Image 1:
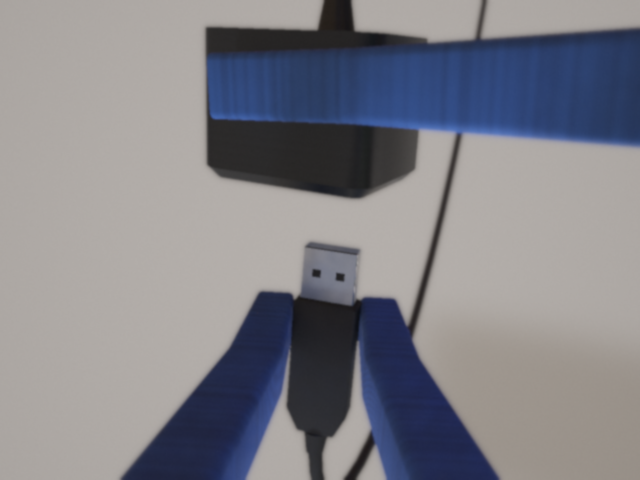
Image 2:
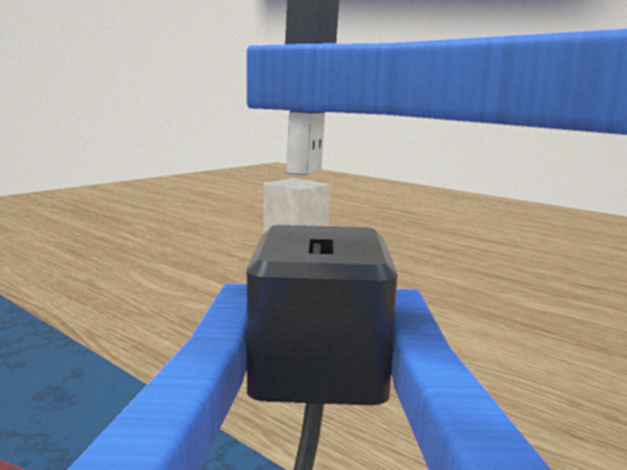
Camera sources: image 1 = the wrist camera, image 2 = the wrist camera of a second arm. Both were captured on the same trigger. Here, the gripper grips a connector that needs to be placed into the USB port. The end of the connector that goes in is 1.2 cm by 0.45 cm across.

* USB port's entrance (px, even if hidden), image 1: (328, 179)
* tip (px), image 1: (333, 247)
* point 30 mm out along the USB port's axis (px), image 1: (321, 314)
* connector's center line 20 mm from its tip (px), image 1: (325, 331)
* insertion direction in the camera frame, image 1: [0.05, -0.95, -0.30]
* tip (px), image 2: (304, 171)
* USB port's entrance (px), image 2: (321, 246)
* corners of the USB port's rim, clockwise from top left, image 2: (309, 238), (333, 239), (333, 254), (307, 253)
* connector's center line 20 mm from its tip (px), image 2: (310, 69)
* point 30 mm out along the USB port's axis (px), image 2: (325, 99)
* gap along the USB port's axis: 15.6 mm
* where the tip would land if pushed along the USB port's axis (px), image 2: (302, 245)
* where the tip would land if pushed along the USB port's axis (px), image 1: (336, 176)

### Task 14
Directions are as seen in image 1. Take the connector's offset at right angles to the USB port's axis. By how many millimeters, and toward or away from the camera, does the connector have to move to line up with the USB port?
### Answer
3.5 mm toward the camera.

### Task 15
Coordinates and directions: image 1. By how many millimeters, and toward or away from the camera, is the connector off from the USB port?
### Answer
3.5 mm away from the camera.

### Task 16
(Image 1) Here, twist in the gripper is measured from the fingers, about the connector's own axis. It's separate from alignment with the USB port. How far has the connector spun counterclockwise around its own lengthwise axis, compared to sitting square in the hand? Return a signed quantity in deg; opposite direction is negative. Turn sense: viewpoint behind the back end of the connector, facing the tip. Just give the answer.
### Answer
13

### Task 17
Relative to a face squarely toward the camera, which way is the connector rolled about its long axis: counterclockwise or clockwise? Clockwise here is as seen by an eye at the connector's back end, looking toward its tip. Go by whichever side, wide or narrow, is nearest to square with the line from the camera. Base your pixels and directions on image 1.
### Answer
counterclockwise

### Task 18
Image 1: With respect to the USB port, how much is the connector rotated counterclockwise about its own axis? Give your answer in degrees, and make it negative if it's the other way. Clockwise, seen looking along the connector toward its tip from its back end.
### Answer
-13

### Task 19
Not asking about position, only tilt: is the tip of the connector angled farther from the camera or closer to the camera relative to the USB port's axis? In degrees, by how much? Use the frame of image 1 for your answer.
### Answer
1° farther

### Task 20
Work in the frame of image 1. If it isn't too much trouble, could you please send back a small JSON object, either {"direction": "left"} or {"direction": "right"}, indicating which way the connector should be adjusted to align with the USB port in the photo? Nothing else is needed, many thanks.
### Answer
{"direction": "left"}

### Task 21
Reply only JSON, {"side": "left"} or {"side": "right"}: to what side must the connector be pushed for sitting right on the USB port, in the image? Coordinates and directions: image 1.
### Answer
{"side": "left"}

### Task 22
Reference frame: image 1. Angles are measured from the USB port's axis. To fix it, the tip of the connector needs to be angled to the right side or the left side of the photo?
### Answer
It needs to be angled to the left side.

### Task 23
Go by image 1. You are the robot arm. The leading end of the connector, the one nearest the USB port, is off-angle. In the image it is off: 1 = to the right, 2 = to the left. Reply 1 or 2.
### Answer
1
